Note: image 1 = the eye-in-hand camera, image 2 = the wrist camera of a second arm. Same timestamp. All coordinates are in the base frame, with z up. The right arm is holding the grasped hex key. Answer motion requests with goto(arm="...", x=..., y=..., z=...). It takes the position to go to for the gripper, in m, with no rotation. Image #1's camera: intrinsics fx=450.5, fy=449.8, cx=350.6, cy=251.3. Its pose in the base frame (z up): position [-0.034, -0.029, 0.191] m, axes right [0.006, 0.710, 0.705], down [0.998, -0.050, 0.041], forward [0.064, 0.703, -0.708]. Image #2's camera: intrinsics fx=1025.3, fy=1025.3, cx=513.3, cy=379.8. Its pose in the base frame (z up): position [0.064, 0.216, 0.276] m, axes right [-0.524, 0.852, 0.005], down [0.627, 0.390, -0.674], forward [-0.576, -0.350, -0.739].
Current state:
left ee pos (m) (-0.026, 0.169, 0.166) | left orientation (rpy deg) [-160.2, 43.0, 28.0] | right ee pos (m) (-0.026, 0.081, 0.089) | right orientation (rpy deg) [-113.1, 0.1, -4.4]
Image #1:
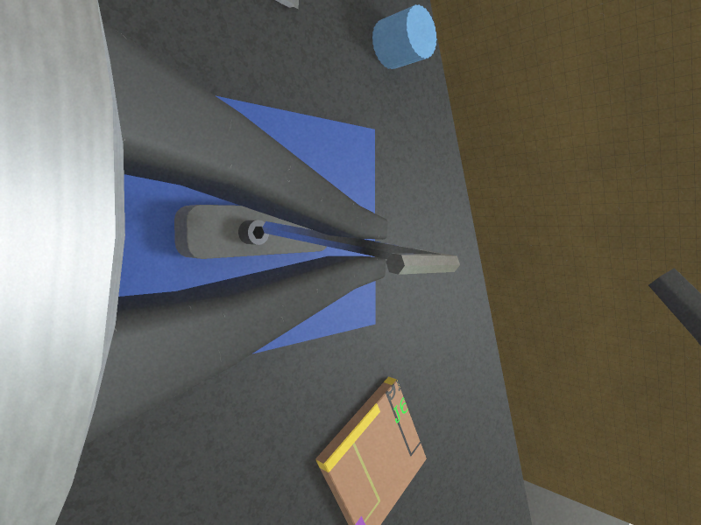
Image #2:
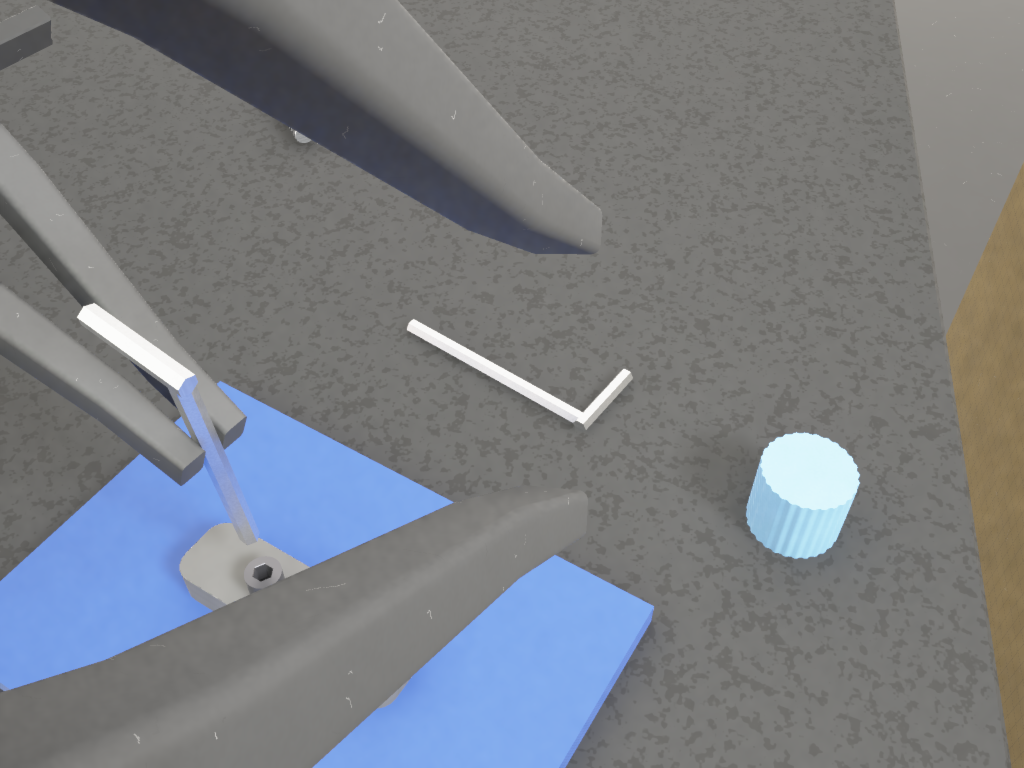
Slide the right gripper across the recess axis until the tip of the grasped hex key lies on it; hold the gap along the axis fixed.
goto(arm="right", x=-0.024, y=0.085, z=0.089)
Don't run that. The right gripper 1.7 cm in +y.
goto(arm="right", x=-0.026, y=0.098, z=0.089)
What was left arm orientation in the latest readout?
[-160.2, 43.0, 28.0]
